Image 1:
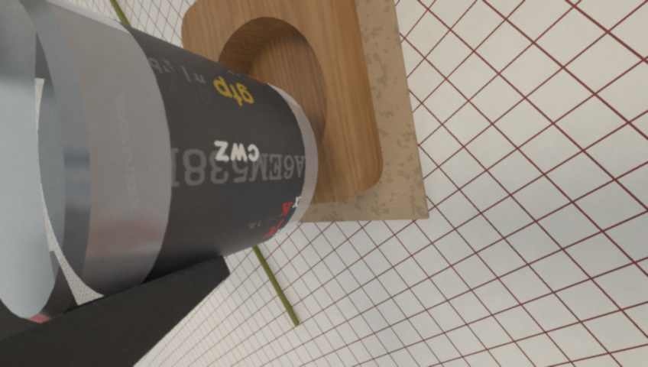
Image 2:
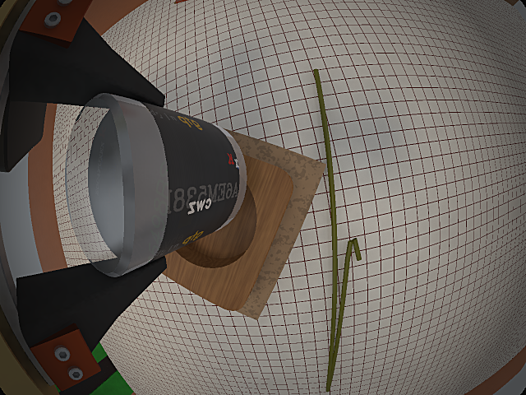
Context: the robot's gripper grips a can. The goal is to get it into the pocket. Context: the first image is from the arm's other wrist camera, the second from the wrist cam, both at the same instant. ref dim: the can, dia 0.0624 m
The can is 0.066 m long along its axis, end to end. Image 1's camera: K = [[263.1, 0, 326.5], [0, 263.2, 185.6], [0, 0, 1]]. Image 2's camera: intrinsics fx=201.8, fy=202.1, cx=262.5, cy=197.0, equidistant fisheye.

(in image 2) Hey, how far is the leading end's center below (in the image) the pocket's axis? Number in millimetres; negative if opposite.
-22.8

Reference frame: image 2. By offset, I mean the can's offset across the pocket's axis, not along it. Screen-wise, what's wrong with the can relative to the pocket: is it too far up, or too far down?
It's too far up on the screen.

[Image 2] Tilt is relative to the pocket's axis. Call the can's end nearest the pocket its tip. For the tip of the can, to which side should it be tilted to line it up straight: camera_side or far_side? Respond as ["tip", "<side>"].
["tip", "far_side"]

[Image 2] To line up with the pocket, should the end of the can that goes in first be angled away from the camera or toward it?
away

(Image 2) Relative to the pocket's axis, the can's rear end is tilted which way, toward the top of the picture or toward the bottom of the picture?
down

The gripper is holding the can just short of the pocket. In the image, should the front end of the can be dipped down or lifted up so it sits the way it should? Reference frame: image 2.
down

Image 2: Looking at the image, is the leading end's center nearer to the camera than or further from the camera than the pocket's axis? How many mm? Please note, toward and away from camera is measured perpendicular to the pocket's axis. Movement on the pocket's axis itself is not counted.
nearer, 7.9 mm
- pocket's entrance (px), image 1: [260, 108]
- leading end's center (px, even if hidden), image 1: [254, 163]
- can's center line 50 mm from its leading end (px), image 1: [105, 162]
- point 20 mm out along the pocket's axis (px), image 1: [220, 106]
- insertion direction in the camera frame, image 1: [0.55, -0.19, 0.81]
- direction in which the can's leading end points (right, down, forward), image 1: [0.47, -0.07, 0.88]
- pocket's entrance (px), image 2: [202, 215]
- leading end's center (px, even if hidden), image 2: [198, 177]
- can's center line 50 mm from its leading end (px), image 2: [121, 183]
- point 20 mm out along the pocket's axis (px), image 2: [185, 220]
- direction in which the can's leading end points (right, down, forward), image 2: [0.34, -0.12, 0.93]
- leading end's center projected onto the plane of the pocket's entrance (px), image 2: [208, 178]
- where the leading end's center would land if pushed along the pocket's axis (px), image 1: [277, 160]

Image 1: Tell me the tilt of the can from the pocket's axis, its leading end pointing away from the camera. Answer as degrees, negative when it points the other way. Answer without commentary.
+6

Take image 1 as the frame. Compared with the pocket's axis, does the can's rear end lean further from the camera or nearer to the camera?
nearer

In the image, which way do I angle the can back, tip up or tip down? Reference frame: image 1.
Tip up

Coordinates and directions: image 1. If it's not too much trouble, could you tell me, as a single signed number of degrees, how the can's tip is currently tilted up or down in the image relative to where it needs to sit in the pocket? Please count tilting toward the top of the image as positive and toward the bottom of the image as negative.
-8°

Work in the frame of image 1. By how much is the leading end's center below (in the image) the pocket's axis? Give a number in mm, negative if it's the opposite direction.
+22.8

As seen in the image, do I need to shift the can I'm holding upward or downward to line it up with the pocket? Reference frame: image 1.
upward
